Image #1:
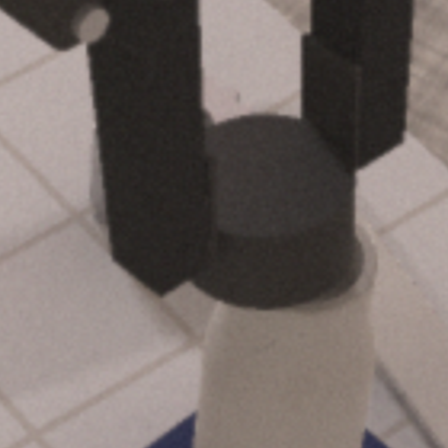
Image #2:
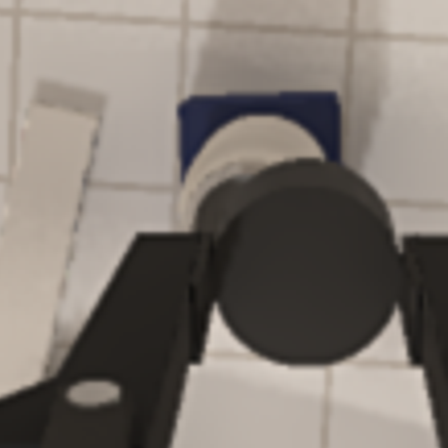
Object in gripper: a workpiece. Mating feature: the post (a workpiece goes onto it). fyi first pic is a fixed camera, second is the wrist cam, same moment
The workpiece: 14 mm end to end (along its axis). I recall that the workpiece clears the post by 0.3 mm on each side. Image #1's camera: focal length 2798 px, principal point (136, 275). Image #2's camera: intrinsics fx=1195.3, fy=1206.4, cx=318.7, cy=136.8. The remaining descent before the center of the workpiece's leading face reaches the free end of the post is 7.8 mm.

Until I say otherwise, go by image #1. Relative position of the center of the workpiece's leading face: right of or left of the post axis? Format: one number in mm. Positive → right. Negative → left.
-5.4

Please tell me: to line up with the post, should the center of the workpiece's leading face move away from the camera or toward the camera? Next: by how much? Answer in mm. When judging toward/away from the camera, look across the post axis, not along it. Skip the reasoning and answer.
Away, 6.1 mm

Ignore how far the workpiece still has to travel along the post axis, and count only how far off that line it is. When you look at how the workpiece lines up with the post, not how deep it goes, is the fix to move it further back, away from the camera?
Yes

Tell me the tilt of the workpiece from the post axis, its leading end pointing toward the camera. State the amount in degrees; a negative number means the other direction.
6

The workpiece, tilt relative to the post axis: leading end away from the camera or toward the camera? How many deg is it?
Toward, 6 deg
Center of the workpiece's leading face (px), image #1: (265, 248)
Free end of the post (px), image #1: (302, 255)
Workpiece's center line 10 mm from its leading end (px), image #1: (264, 196)
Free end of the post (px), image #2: (251, 233)
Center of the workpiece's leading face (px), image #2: (306, 243)
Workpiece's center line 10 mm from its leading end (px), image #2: (306, 267)
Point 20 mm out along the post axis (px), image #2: (245, 261)
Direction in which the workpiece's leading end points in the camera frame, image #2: [-0.01, -0.24, 0.97]
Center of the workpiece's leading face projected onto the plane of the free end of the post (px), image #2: (306, 233)
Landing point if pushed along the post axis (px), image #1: (261, 283)

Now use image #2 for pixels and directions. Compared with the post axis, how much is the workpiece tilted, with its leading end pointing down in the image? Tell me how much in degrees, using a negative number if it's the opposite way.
-8
